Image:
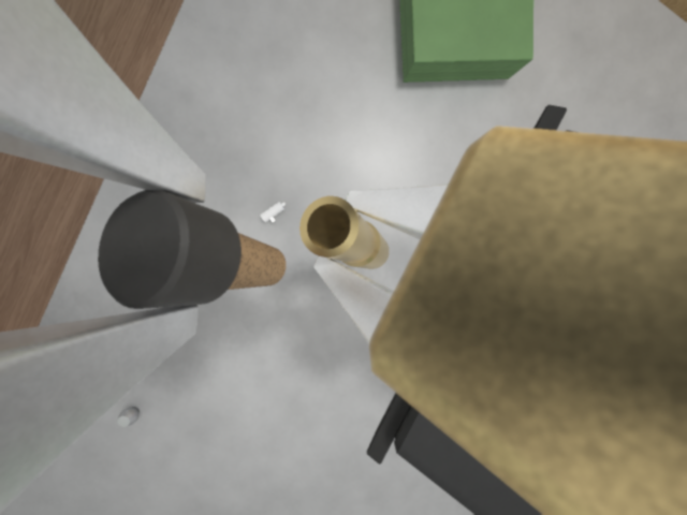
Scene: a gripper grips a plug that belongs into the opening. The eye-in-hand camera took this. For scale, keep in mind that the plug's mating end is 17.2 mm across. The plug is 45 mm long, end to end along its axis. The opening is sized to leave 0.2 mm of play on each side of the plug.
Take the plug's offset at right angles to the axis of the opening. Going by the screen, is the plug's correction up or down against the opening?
The correction is up on the screen.
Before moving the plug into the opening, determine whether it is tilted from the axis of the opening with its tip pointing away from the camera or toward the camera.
toward
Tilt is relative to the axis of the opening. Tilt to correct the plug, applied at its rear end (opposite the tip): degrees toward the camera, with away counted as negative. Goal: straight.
3°
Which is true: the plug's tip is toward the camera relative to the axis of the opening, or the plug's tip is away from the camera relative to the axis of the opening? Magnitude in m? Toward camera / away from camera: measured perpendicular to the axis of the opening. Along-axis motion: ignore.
0.015 m away
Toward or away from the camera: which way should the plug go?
Toward the camera
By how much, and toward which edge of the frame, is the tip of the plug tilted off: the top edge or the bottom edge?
2° toward the bottom edge
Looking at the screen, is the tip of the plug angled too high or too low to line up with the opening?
Too low
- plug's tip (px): (268,266)
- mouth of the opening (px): (328,226)
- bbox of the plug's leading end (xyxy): [251, 246, 286, 285]
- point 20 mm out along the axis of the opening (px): (307,214)
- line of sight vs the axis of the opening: 22°
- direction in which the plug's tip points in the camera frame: [0.29, 0.12, 0.95]
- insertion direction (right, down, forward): [0.26, 0.07, 0.96]
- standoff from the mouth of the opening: 0.009 m
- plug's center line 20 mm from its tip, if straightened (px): (230,263)
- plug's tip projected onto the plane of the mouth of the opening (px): (281,267)
